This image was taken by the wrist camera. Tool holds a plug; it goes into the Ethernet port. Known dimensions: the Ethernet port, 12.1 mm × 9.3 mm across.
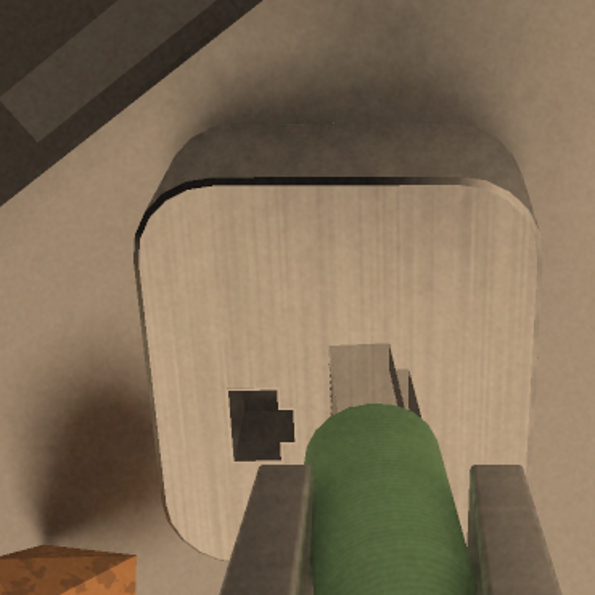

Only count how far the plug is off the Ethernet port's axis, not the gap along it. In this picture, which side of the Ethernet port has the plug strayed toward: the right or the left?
It has strayed toward the right.
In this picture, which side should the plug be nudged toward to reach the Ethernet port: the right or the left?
It should be nudged toward the left.
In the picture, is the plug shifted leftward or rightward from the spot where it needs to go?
It's shifted rightward.
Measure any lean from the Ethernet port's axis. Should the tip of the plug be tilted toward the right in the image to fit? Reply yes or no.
yes
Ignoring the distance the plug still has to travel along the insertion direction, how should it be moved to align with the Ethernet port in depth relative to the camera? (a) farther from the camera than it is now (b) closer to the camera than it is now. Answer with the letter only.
a
